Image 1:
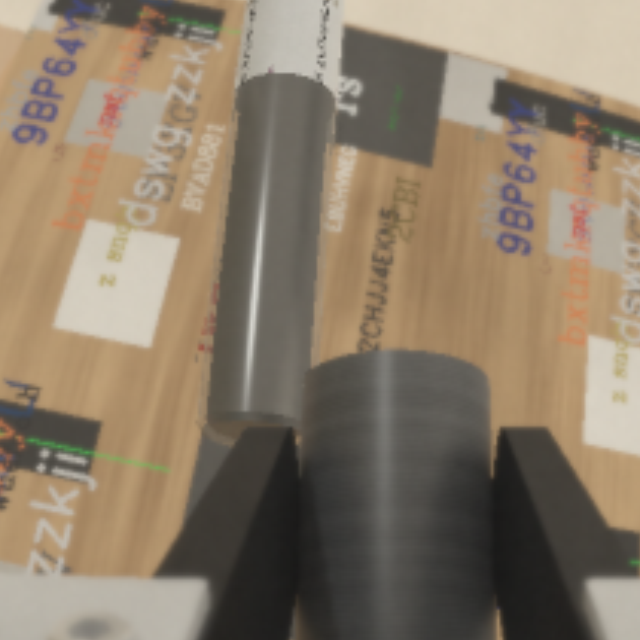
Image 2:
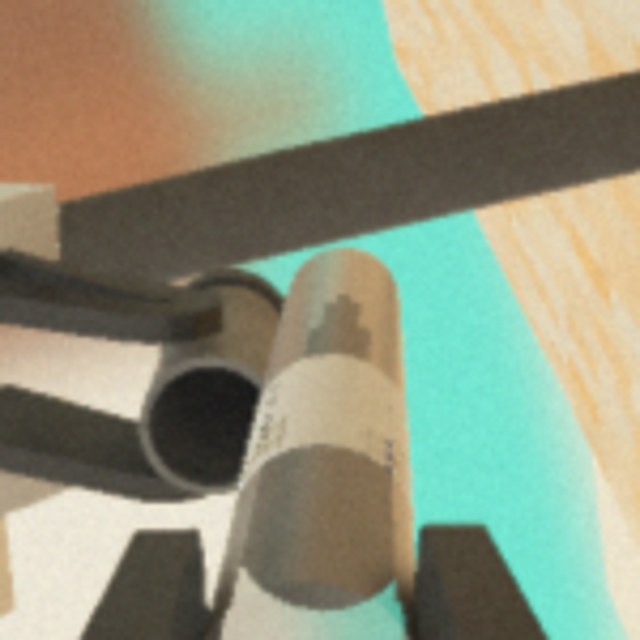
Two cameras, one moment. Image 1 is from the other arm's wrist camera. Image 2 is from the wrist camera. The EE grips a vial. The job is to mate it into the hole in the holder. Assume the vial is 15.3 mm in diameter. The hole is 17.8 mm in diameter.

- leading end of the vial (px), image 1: [255, 436]
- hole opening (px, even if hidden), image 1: [396, 386]
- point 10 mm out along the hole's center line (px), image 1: [396, 304]
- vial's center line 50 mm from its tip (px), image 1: [284, 106]
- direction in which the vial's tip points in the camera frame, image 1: [-0.03, 0.96, -0.28]
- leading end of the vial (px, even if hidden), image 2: [343, 300]
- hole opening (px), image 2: [211, 427]
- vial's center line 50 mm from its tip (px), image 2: [332, 425]
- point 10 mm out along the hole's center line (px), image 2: [206, 450]
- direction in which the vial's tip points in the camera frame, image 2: [0.05, -0.40, 0.92]
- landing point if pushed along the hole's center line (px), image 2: [343, 299]
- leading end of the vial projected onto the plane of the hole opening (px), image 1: [255, 440]
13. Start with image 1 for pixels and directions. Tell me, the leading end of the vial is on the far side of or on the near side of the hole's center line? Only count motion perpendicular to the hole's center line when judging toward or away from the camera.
far side
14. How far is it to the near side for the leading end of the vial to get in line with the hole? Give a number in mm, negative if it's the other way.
20
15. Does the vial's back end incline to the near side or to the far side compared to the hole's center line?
near side
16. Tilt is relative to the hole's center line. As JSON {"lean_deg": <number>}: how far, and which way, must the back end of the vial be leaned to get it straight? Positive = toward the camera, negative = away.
{"lean_deg": -3}
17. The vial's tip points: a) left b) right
a
